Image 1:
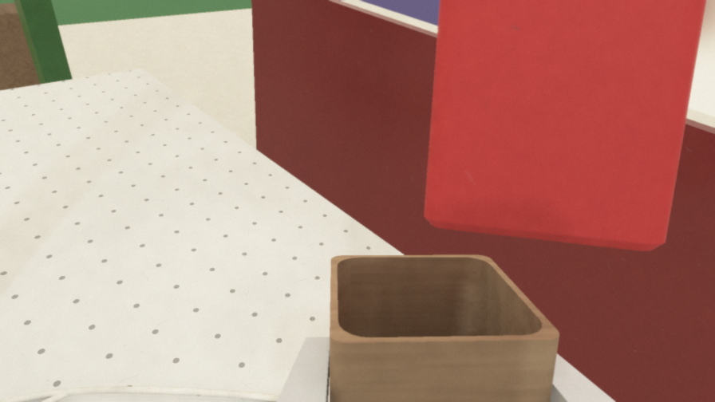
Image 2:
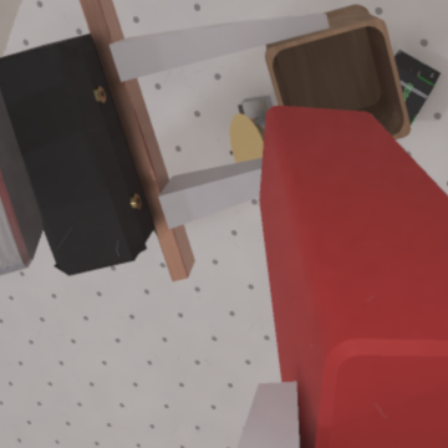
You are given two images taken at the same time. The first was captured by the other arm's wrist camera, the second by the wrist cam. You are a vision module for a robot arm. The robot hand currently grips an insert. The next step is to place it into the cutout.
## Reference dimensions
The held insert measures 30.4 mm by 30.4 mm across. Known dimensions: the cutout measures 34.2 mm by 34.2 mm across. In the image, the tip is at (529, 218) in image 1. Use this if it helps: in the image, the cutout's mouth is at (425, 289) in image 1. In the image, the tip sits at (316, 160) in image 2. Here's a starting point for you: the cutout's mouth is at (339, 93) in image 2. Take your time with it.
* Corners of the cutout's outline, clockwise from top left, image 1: (336, 257), (483, 256), (553, 334), (338, 338)
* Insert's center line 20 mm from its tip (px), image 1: (543, 91)
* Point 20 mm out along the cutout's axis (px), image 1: (431, 188)
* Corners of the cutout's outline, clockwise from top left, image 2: (268, 53), (380, 22), (407, 132), (299, 161)
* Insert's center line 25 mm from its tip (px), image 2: (328, 188)
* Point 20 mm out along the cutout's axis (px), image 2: (344, 105)
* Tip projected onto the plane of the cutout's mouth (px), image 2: (313, 146)
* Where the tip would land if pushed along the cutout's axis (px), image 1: (517, 318)
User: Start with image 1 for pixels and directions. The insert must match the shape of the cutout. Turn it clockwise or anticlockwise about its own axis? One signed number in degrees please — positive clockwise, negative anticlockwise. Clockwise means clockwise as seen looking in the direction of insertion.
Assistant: -20.6
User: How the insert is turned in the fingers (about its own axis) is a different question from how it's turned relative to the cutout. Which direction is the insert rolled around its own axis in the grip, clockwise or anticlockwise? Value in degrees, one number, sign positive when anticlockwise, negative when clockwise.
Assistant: -6.4
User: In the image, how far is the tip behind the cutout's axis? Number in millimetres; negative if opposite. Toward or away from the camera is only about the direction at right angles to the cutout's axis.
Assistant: -7
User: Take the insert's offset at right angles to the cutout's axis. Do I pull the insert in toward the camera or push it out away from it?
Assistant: Push it out away from the camera, 7 mm.
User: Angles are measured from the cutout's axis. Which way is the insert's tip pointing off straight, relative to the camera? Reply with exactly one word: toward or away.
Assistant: toward
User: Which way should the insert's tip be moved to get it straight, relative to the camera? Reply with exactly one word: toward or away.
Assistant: away
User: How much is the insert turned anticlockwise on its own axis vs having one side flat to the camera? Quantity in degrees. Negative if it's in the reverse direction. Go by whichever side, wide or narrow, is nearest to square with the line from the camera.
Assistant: 4.5
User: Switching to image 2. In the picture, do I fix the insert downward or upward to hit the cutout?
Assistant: Fix it upward in the picture.
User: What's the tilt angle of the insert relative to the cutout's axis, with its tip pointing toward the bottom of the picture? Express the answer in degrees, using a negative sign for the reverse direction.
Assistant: -0.8
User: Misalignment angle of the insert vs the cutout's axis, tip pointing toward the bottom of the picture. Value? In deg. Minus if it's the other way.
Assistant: -0.8
